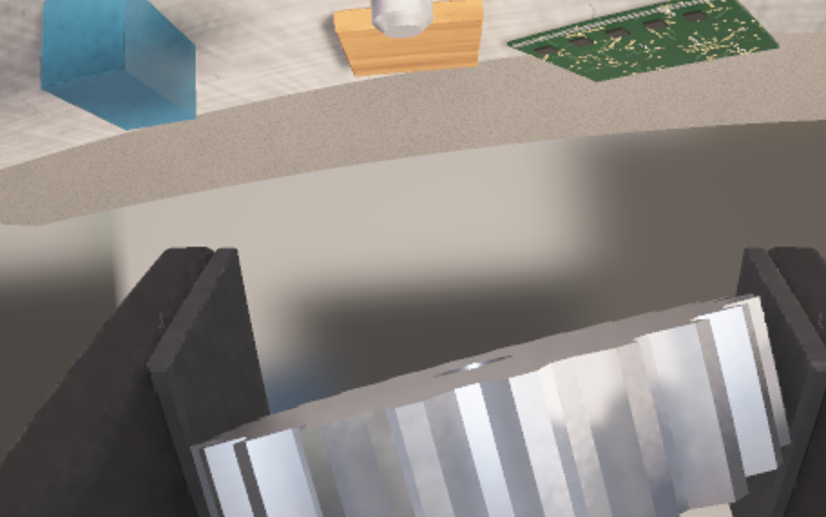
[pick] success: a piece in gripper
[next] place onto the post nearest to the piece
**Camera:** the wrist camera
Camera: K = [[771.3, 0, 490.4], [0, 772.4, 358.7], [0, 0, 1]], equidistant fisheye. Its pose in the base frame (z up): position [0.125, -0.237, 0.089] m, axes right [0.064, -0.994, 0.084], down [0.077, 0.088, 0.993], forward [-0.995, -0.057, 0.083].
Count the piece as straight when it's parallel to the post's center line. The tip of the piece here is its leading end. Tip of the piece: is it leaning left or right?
Left.
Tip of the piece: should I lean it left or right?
Right.
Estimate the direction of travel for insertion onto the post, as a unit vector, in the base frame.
[0.00, 0.00, -1.00]
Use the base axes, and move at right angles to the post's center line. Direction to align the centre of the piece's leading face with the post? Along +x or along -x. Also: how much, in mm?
+x, 1.0 mm
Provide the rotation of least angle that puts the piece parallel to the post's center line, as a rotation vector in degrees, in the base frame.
[-10, -3, 0]
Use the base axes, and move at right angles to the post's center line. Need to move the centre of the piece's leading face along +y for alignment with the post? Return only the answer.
Yes
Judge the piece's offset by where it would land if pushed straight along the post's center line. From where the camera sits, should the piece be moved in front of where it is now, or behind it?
in front
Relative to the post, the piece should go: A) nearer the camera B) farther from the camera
A
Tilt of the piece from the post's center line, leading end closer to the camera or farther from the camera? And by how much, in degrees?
Farther, 3°
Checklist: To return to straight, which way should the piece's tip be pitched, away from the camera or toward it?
The tip should be pitched 3° toward the camera.
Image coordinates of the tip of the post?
(403, 31)
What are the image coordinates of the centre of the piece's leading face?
(473, 366)
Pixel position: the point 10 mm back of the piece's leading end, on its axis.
(503, 478)
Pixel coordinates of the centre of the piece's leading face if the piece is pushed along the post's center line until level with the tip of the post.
(445, 32)
